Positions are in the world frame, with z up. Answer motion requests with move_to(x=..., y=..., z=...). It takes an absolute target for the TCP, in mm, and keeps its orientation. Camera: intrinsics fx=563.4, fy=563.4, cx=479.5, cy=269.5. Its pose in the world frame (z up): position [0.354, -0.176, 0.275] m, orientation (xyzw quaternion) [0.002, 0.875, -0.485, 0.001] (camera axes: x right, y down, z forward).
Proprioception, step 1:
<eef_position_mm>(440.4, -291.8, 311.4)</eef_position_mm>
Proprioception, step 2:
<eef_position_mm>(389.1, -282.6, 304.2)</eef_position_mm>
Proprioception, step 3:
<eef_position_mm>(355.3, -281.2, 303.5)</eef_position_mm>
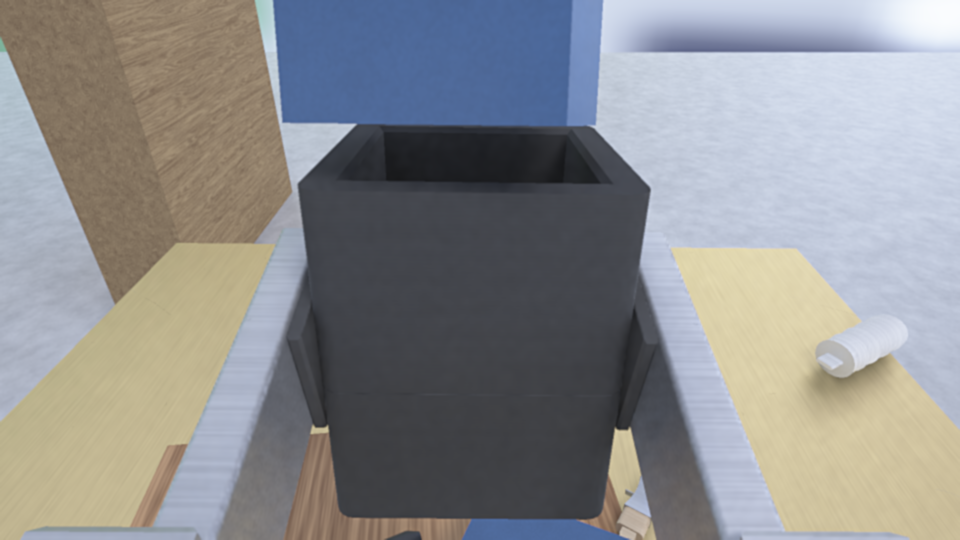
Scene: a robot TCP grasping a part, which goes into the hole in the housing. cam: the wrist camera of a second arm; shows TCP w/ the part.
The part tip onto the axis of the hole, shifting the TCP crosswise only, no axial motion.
move_to(x=353.1, y=-291.3, z=302.3)
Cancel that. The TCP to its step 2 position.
move_to(x=389.1, y=-282.6, z=304.2)
